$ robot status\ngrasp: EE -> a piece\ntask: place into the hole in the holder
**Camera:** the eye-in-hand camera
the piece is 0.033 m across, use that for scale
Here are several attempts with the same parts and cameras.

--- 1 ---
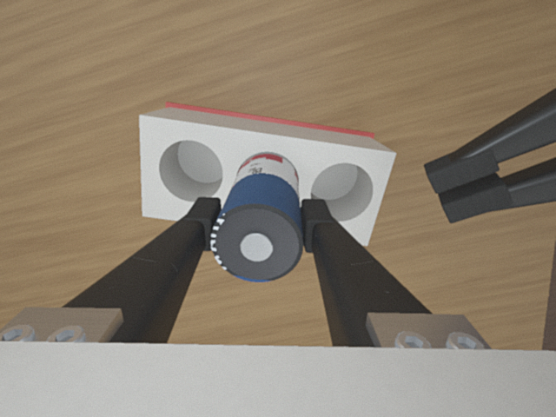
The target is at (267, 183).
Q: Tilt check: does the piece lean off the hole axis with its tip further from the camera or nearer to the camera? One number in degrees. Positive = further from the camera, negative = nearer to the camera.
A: -3

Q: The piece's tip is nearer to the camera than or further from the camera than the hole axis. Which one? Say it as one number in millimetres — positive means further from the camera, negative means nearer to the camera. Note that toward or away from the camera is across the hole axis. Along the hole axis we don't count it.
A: 0.0
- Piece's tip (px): (267, 183)
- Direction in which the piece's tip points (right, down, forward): [0.05, -0.45, 0.89]

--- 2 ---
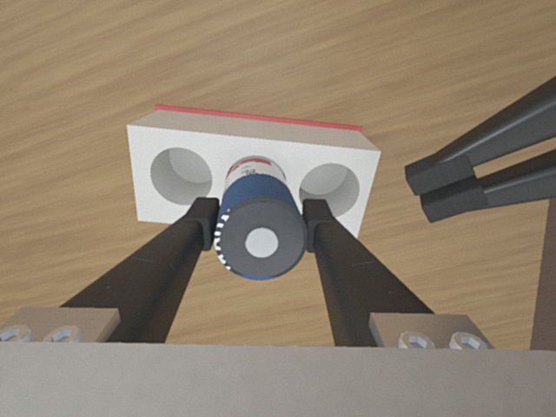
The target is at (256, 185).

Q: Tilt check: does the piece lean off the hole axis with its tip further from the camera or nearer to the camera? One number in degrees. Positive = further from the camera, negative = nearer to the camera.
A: 6

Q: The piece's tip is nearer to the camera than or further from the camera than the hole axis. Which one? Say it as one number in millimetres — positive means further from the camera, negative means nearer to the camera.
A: -0.2
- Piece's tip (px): (255, 188)
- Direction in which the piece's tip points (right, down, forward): [-0.09, -0.38, 0.92]

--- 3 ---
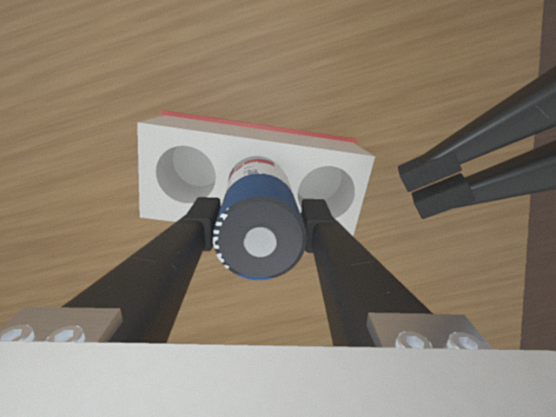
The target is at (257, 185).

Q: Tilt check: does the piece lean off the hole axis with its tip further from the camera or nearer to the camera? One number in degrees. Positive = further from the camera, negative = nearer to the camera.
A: 1

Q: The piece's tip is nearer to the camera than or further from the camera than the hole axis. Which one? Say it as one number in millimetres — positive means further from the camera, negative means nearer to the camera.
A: -1.8
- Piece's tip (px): (258, 189)
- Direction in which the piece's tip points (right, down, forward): [-0.05, -0.37, 0.93]

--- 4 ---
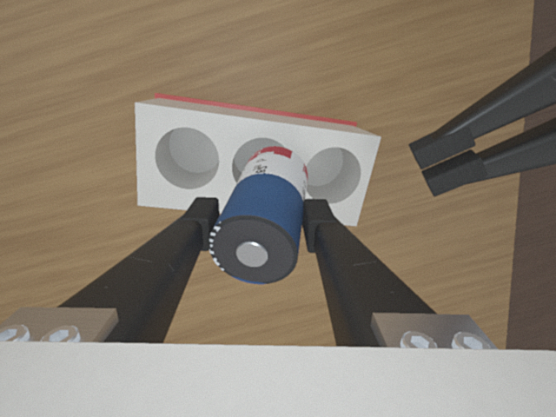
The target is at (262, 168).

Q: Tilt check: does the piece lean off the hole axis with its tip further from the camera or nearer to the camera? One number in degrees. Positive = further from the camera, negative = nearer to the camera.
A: -7

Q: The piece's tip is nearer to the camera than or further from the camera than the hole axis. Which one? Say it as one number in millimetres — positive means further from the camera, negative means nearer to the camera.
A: 2.7
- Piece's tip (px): (276, 175)
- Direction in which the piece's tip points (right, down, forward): [0.16, -0.56, 0.82]

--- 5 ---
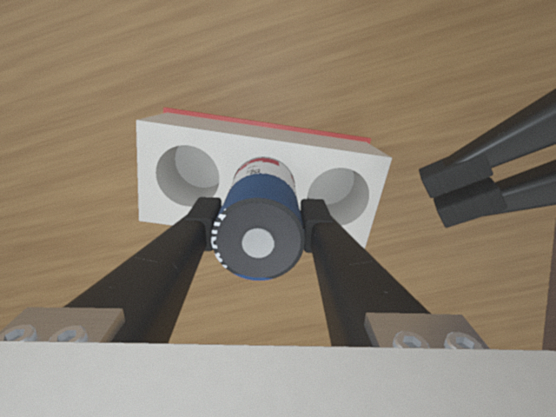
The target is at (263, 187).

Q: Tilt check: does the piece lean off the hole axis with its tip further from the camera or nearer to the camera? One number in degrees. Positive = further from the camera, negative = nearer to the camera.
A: 0

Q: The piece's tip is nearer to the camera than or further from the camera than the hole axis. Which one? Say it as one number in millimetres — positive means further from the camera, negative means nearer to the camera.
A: 0.0
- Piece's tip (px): (263, 188)
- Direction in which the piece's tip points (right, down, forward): [0.01, -0.39, 0.92]

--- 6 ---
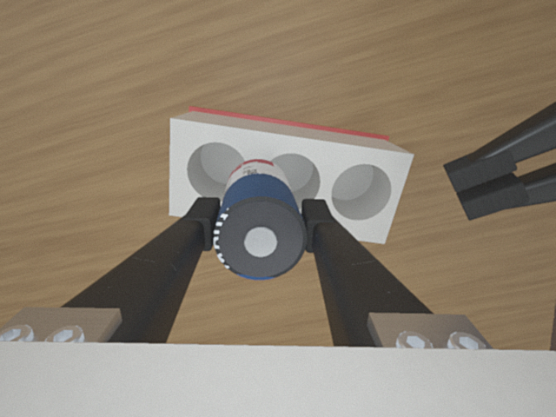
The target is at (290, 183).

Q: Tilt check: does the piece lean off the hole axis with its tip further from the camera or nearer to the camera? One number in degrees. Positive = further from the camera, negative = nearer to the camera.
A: 1

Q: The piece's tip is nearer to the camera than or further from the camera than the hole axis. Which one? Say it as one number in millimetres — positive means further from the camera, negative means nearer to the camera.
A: 0.6
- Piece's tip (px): (257, 189)
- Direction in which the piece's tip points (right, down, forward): [-0.06, -0.37, 0.93]

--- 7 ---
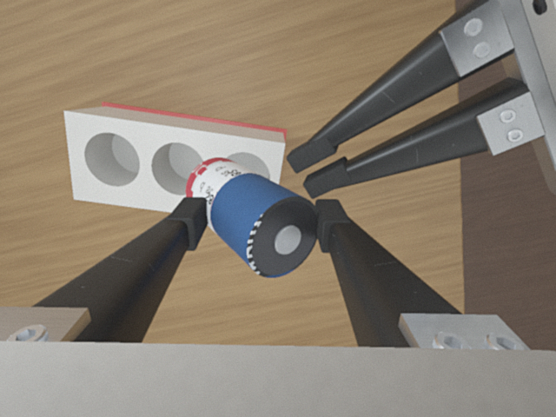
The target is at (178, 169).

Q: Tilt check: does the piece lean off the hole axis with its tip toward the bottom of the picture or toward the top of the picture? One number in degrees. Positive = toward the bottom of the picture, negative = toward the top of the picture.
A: -3

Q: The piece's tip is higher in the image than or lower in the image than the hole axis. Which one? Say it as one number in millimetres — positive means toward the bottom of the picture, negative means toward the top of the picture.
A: 0.8
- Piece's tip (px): (216, 188)
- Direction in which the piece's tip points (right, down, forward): [-0.56, -0.36, 0.75]

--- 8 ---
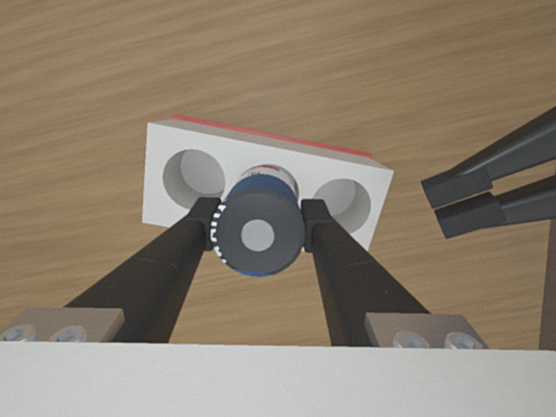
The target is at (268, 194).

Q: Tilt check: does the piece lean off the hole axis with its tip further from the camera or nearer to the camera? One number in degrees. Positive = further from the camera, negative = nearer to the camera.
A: 3

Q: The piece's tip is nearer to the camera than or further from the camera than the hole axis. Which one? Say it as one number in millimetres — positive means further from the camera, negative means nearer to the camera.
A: 0.0
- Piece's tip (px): (264, 195)
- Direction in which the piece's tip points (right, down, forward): [0.01, -0.28, 0.96]
